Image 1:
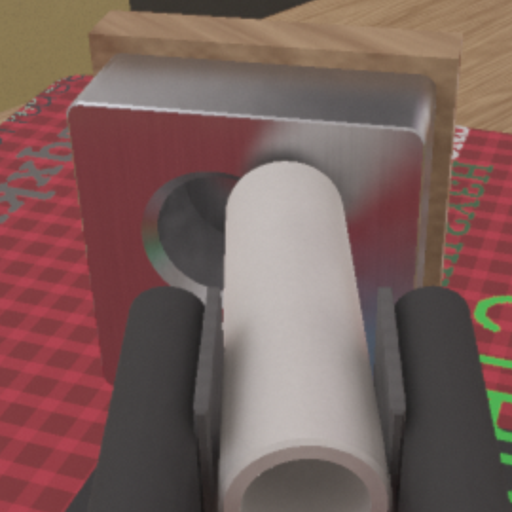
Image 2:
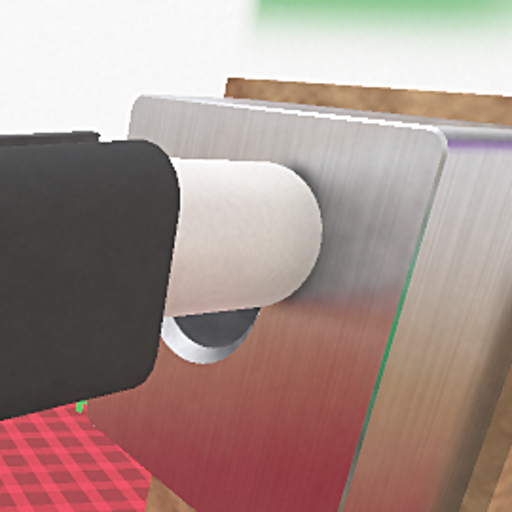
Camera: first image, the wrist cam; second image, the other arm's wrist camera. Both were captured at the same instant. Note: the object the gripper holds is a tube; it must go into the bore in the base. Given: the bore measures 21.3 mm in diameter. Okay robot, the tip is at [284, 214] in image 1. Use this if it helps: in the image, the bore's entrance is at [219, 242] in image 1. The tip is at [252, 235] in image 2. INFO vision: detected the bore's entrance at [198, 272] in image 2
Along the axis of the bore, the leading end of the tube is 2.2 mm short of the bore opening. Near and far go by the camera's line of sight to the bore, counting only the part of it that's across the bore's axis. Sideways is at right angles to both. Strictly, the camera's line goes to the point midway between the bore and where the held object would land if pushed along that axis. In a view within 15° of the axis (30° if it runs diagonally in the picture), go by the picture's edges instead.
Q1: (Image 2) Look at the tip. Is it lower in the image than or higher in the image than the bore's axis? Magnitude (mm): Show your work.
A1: Tip at [252, 235], bore at [198, 272]
Gap along the axis ≈ 2.2 mm
Pushed straight in, it lands at [267, 235]
Its miss has a component of 35.1 px toward the top of the picture
Scale that way ≈ 7.76 px/mm
Offset = 35.1 / 7.76 = 4.5 mm
Final answer: 4.5 mm higher
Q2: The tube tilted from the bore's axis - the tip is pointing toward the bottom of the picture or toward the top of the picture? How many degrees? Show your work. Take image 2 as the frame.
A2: Tip at [252, 235]
10 mm back along its center line: [198, 237]
If it were straight, that would be at [183, 236]
The difference has a component of 1.7 px toward the bottom of the picture
At about 8.7 px/mm, that's 1.7 / 8.7 = 0.2 mm
Its tail end leans asin(0.2 / 10) = 1° that way, so its tip points toward the top of the picture
Final answer: 1° up
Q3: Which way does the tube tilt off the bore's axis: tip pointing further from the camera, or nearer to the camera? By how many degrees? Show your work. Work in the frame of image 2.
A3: If it were straight, the tube would be seen about 49° from end-on
It's seen about 35° from end-on
Its tail end leans 49 - 35 = 14° nearer to the camera, so its tip points further from the camera
Final answer: 14° further
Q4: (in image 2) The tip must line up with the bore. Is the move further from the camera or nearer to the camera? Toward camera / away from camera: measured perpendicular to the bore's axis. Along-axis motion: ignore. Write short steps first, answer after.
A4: Image 2: tip at [252, 235], bore at [198, 272]
Image 1: tip at [284, 214], bore at [219, 242]
Let g be the gap along the axis, d the offset away from image 2's camera, and s the offset downward in image 2
s ≈ -4.5 mm
In image 2 it looks -6.1 mm out along the axis: 0.79 g + 0.62 d + 0.02 s = -6.1
In image 1 it looks 7.0 mm across the axis (right is positive): -0.78 d + 0.63 s = 7.0
Solving: g = 2.3 mm, d = -12.6 mm
Final answer: further
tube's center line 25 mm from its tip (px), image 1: [291, 307]
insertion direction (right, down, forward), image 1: [0.19, -0.55, 0.82]
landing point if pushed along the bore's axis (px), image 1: [287, 207]
